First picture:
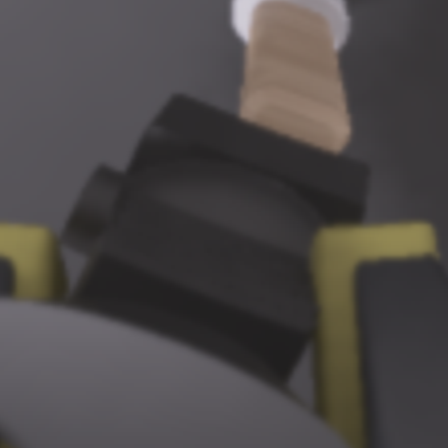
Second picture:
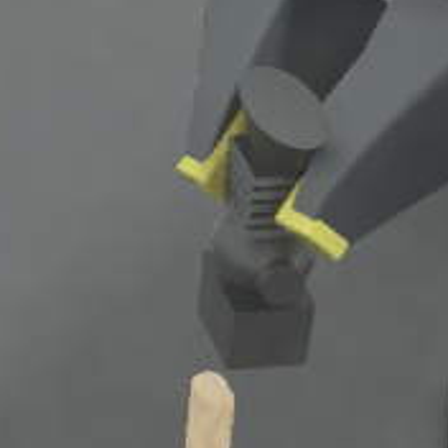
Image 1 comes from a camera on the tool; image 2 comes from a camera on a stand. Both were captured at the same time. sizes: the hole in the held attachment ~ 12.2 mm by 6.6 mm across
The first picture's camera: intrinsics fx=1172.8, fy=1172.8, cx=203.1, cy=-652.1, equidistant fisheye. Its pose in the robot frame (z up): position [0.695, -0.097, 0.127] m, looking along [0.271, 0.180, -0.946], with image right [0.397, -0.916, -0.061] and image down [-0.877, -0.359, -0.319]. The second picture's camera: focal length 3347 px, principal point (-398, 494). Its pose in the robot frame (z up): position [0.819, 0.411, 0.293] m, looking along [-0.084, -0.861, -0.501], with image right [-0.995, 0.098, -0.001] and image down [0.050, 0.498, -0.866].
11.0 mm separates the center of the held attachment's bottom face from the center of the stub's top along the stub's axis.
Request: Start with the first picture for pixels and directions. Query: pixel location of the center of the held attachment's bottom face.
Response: (243, 191)
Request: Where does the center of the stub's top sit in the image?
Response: (295, 127)
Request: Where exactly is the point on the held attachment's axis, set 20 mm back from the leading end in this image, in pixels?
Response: (211, 267)
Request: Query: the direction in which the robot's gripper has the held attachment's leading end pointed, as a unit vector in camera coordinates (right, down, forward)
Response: [0.16, 0.36, 0.92]
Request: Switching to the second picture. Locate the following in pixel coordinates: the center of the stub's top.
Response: (214, 382)
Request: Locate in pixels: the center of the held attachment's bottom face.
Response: (250, 336)
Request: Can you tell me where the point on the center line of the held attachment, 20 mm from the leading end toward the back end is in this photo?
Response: (264, 242)
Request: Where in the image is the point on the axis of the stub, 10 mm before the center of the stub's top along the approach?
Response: (218, 334)
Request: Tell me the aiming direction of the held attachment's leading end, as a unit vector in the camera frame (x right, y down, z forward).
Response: [0.00, 0.80, 0.60]
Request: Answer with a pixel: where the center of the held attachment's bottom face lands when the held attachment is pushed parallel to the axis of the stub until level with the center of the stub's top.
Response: (245, 390)
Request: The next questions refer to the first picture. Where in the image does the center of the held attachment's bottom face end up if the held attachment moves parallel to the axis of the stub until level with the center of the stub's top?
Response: (246, 154)
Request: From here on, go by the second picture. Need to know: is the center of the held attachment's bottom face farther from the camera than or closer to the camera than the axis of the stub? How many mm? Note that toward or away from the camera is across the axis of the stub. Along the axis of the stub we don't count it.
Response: 1.7 mm closer
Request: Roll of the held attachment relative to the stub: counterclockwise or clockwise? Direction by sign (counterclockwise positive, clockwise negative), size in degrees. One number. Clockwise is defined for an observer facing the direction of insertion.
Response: 1.8
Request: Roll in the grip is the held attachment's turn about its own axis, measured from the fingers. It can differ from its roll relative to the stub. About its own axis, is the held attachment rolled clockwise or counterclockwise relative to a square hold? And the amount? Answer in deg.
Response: 22.2° clockwise
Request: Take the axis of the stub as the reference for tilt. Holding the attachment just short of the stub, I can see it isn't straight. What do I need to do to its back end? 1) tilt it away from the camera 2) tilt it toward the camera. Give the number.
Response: 1
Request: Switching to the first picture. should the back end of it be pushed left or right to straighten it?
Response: right
